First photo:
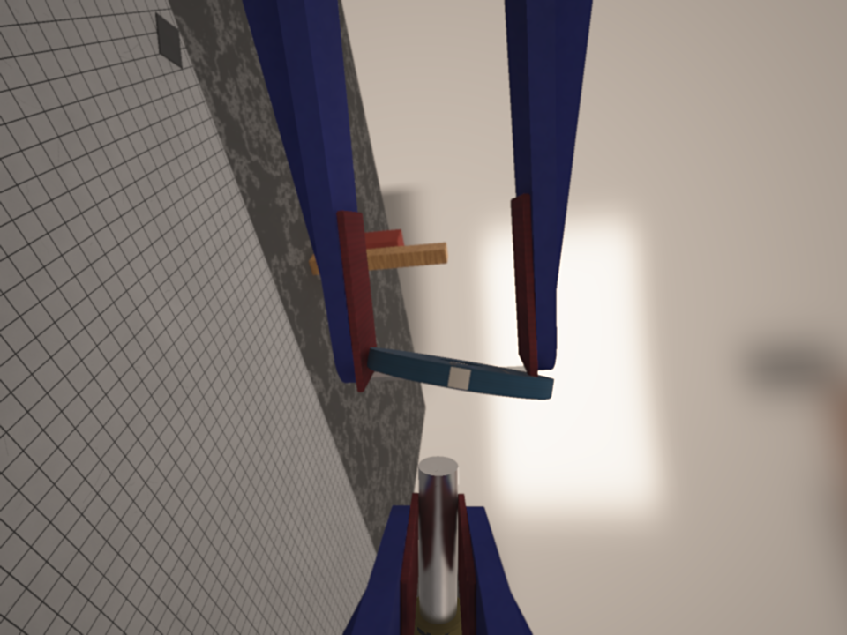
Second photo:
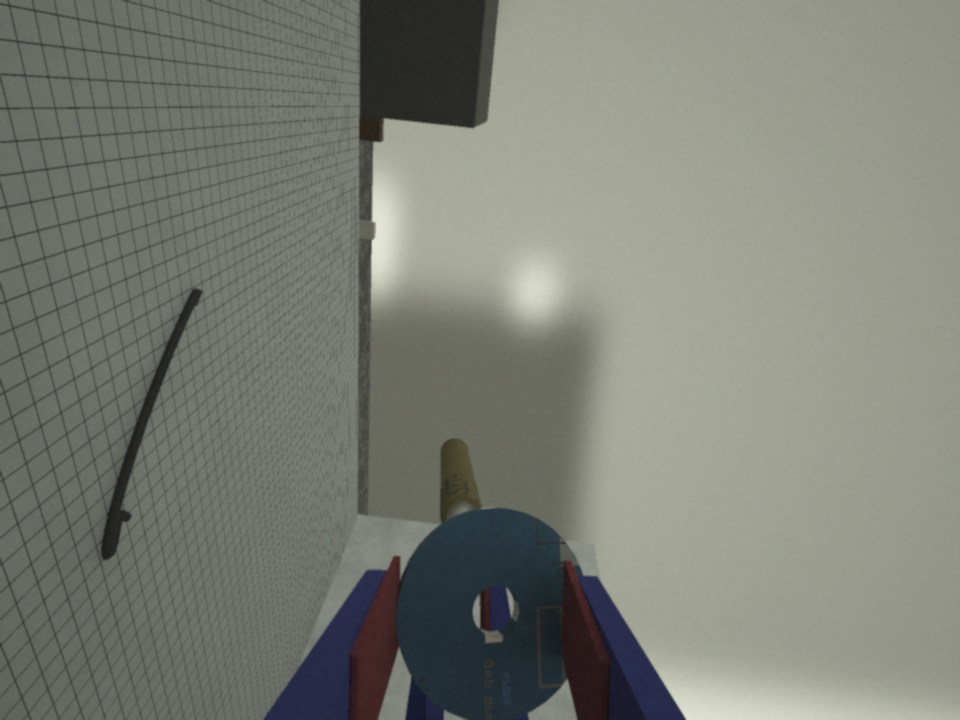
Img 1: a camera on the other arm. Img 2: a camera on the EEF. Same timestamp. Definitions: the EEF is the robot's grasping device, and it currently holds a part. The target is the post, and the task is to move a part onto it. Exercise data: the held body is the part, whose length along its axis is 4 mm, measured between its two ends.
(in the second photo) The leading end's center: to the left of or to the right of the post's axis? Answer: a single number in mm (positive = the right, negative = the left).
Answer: +4.3
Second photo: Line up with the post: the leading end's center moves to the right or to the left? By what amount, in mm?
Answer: 4.3 mm left
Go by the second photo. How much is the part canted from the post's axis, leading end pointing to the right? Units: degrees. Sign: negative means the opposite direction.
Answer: -11.1
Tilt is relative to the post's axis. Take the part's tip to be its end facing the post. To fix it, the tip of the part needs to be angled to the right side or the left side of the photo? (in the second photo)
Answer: It needs to be angled to the right side.
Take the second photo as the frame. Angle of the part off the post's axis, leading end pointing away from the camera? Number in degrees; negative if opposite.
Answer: +12.5
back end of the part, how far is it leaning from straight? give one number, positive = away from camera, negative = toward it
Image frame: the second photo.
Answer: -12.5°
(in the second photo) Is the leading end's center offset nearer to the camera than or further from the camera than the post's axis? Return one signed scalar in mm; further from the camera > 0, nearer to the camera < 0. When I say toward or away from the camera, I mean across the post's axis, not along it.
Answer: +1.8
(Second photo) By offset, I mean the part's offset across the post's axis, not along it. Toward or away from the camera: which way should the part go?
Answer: Toward the camera
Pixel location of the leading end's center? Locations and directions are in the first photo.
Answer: [457, 381]
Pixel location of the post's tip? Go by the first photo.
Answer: [438, 465]
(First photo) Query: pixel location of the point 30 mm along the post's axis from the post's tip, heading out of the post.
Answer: [438, 345]
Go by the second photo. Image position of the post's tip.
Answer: [466, 562]
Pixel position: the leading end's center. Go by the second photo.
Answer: [491, 606]
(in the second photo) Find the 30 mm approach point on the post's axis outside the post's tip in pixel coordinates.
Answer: [473, 620]
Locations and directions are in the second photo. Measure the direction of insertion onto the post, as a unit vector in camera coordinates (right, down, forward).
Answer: [-0.07, -0.03, 1.00]
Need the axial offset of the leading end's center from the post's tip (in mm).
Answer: 21.8
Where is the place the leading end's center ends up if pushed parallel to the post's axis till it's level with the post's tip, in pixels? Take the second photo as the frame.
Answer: [483, 566]
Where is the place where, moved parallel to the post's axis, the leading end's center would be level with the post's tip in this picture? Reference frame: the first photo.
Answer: [456, 468]
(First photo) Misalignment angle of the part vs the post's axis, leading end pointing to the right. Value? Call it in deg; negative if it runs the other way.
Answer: -9.0
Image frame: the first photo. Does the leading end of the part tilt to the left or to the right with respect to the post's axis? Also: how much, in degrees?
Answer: 9.0° left
